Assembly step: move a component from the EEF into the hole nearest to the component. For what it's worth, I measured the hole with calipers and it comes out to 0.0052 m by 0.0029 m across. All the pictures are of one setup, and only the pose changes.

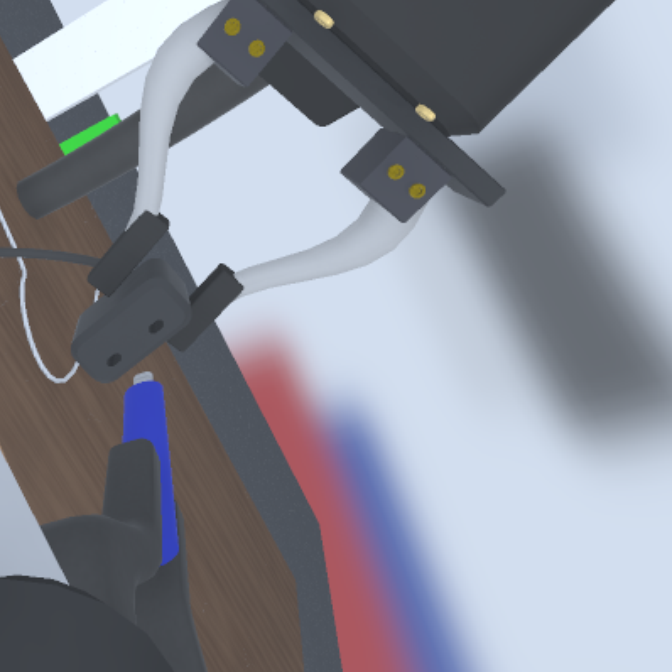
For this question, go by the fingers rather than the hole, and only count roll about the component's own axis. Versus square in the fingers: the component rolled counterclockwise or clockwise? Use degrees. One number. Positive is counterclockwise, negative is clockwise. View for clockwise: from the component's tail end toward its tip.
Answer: -0.7
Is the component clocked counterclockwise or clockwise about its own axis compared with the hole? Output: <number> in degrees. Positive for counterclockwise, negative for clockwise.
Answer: -21.5
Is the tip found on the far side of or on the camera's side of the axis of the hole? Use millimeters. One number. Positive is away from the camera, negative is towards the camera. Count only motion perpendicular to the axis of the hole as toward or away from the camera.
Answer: -0.6
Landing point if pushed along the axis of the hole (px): (142, 325)
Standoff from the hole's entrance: 29.8 mm

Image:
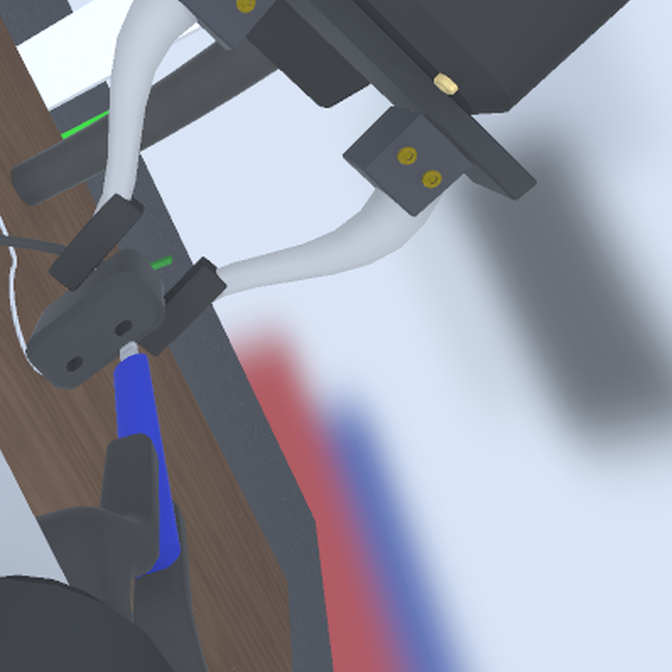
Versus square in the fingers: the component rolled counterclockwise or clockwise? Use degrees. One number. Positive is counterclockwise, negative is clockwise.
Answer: 21.0
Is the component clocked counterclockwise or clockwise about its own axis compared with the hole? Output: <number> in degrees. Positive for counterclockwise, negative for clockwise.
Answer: 1.4
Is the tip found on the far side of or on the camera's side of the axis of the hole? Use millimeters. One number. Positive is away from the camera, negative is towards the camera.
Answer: -0.5
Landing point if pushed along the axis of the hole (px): (130, 326)
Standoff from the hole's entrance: 11.5 mm
